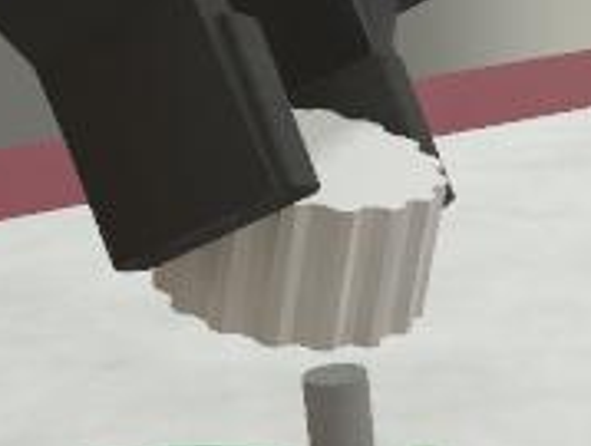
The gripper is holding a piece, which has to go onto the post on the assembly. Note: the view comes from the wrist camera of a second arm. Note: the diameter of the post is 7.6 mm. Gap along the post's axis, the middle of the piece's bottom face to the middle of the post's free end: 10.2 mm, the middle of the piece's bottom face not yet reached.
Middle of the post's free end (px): (334, 373)
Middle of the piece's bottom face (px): (288, 288)
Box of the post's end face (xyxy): [301, 363, 367, 385]
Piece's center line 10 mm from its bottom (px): (300, 207)
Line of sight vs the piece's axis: 65 degrees
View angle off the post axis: 72 degrees
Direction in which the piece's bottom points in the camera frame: [-0.21, 0.87, 0.44]
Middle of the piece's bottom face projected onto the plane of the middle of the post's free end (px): (298, 373)
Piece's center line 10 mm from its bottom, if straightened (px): (279, 202)

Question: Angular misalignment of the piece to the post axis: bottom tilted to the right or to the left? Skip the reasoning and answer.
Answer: Left

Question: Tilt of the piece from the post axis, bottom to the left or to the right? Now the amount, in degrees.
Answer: 13 degrees left

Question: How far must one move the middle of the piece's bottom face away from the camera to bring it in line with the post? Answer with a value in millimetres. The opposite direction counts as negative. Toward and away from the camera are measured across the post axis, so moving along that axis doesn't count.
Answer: -1.6

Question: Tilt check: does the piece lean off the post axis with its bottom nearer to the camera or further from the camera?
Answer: Further

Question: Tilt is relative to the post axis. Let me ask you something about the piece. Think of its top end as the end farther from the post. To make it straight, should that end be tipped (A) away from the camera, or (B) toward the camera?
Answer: A
